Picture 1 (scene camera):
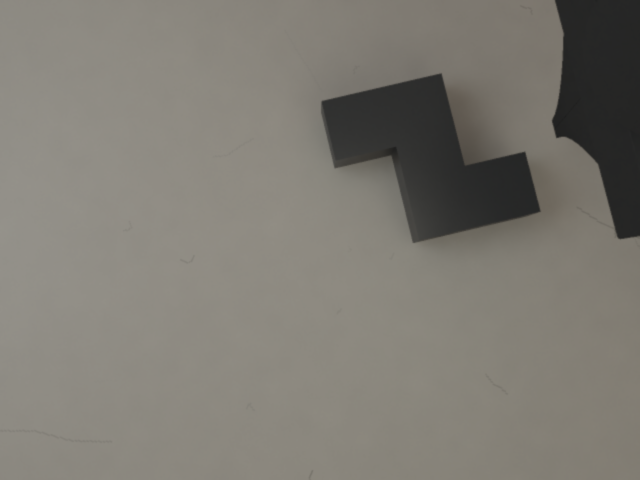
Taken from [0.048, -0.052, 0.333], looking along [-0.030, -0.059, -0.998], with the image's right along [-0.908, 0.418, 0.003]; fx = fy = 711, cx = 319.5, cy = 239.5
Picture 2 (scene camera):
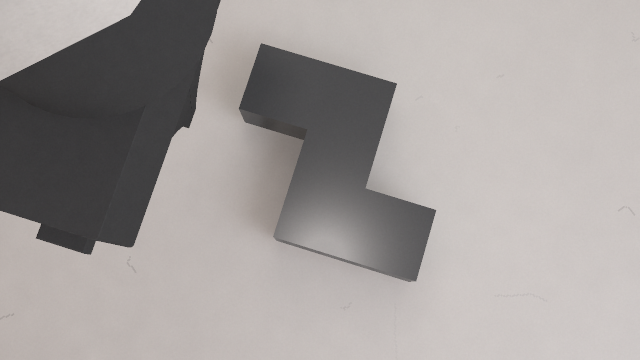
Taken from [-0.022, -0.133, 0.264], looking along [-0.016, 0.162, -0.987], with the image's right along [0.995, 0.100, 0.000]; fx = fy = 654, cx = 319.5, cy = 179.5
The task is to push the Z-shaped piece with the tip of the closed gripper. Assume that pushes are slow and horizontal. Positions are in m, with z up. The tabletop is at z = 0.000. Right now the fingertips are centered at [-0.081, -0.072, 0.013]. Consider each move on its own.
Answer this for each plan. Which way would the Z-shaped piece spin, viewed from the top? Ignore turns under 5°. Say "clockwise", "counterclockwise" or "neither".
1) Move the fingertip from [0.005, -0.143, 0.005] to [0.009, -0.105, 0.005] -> counterclockwise
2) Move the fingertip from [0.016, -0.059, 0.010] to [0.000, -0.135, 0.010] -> clockwise
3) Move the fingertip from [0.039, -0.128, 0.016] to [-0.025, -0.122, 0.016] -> clockwise
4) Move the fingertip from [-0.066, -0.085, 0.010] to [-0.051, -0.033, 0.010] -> clockwise
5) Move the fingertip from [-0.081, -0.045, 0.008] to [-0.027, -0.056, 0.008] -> clockwise
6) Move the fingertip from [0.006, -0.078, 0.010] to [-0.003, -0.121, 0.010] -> clockwise
